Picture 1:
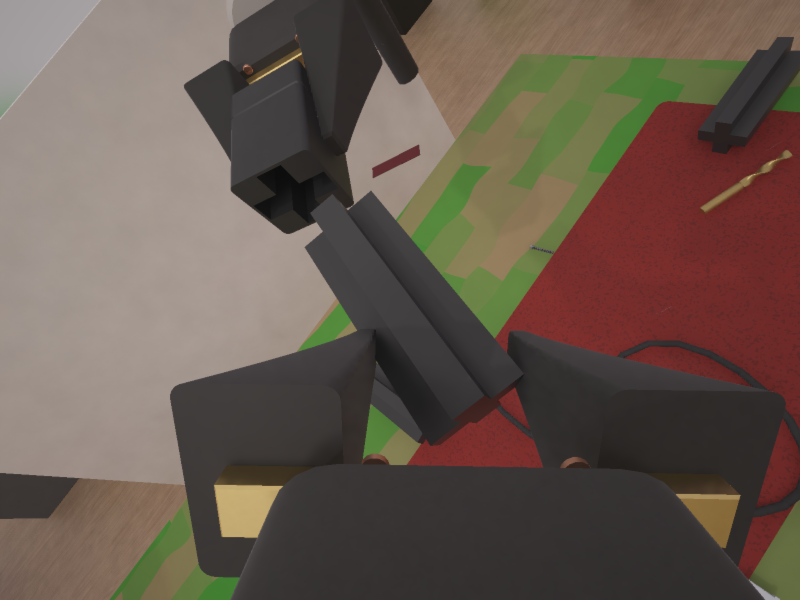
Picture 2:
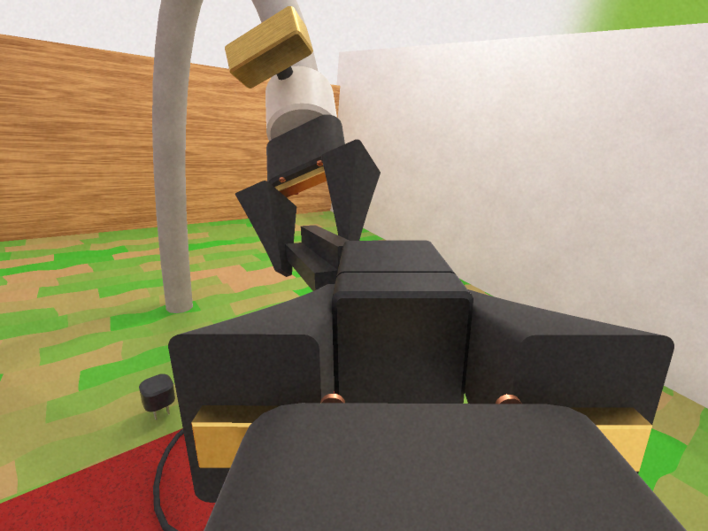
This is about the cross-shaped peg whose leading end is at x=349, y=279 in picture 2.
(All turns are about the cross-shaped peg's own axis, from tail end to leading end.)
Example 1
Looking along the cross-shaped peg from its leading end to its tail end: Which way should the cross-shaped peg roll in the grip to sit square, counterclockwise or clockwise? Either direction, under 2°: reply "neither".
counterclockwise
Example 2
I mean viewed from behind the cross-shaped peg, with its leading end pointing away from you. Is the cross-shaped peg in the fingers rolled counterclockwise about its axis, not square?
yes
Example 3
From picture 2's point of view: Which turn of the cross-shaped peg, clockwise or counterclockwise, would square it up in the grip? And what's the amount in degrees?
24° counterclockwise
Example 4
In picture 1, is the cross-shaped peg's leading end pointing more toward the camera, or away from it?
away
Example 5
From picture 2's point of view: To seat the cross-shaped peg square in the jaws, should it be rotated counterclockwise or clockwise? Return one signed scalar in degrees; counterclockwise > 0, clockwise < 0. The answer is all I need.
24
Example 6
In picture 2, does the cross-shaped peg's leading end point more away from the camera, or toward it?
toward
